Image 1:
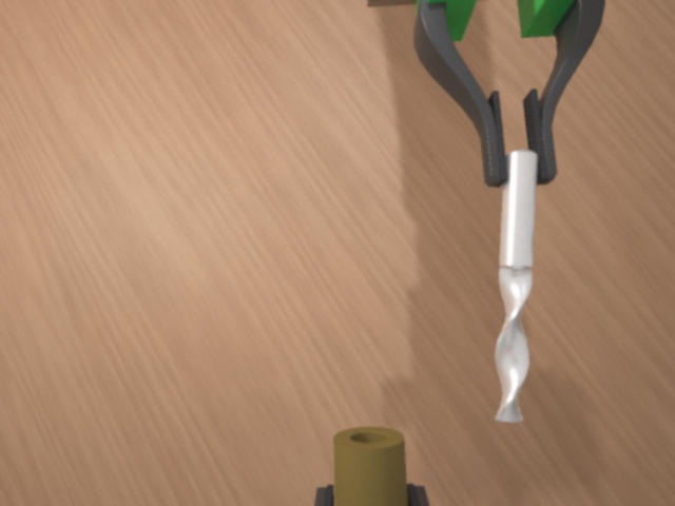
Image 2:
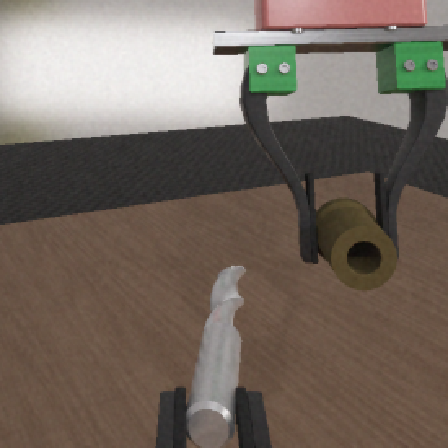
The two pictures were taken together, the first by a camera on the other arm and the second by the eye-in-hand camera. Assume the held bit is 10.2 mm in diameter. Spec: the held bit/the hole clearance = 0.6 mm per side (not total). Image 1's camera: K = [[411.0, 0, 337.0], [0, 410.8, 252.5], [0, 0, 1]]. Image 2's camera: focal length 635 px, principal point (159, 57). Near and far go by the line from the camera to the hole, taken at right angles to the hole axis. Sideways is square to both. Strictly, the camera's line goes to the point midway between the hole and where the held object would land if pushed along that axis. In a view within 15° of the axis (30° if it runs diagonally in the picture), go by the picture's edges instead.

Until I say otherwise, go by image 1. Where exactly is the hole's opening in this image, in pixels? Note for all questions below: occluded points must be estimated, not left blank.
(368, 436)
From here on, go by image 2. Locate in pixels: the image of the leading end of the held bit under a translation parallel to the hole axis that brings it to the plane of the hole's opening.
(230, 270)
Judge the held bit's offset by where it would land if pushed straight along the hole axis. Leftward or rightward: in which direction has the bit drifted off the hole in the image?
Leftward
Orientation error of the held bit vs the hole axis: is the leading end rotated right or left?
Right
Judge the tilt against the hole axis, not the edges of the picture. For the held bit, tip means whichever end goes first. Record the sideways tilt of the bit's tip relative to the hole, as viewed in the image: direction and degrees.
Right, 5°
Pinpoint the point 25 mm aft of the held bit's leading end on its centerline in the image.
(226, 304)
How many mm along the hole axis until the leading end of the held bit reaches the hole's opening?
3.3 mm
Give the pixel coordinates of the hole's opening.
(364, 258)
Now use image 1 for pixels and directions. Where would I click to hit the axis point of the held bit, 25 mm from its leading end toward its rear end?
(512, 339)
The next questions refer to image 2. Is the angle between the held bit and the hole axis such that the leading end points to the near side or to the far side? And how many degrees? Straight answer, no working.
4° to the far side
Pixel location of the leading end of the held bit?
(231, 273)
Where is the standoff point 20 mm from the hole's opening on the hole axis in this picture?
(382, 282)
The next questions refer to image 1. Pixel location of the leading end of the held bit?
(508, 419)
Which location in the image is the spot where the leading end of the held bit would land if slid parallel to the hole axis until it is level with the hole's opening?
(509, 430)
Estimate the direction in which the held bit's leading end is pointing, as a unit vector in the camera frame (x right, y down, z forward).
[-0.08, 0.99, -0.09]
